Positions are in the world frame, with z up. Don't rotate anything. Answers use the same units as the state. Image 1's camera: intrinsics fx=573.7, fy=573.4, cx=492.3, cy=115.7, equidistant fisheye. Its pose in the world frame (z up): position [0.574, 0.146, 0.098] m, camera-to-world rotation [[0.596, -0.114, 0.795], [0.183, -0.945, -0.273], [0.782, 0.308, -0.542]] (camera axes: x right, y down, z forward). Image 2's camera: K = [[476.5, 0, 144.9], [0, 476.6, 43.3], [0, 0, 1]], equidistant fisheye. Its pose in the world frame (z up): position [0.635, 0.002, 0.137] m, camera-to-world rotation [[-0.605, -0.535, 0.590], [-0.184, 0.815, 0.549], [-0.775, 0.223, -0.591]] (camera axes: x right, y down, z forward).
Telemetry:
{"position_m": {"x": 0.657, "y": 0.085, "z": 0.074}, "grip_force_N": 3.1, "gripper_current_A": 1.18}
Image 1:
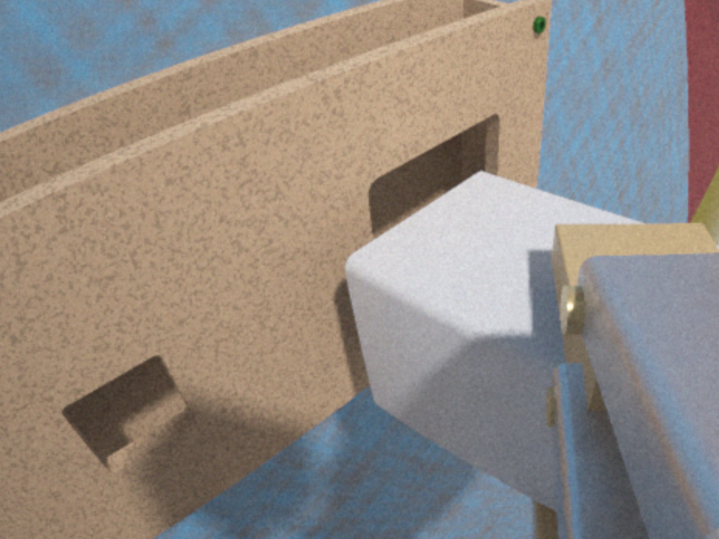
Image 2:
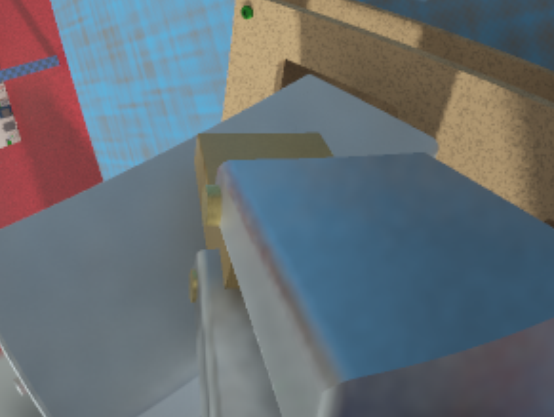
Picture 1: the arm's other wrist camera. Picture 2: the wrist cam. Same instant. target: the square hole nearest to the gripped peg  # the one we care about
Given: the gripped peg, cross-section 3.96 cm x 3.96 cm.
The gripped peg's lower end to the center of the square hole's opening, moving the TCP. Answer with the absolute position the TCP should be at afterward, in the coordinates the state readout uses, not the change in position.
{"x": 0.671, "y": 0.093, "z": 0.064}
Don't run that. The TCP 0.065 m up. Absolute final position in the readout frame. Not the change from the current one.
{"x": 0.657, "y": 0.085, "z": 0.139}
